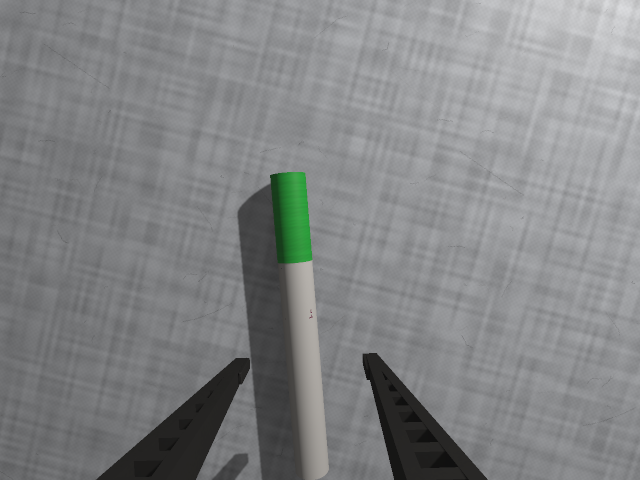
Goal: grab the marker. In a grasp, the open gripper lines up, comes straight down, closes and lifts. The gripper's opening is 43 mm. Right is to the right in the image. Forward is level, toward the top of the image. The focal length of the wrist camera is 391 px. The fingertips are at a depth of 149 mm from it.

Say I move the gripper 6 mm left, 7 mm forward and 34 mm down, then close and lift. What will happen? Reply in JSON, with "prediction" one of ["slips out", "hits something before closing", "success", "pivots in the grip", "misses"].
{"prediction": "success"}

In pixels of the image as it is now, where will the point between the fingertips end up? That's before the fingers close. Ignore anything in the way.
(297, 319)

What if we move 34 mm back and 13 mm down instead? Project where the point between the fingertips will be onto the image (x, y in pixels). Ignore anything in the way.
(307, 429)
